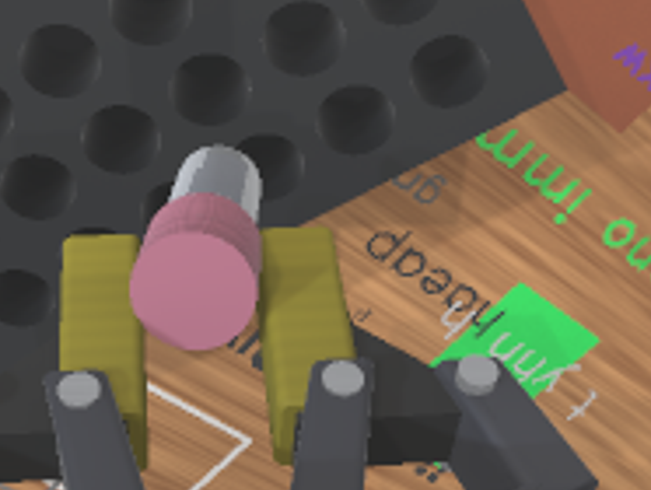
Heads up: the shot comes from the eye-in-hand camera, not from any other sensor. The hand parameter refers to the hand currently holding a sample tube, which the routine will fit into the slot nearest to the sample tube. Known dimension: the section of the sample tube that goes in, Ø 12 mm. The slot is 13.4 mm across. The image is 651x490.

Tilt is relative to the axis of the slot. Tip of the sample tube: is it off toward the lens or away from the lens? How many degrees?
Away from the lens, 15°

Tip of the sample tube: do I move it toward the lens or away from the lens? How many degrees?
Toward the lens, 15°

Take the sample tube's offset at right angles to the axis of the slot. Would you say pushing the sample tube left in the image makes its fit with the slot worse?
No

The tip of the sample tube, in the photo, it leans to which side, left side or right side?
right
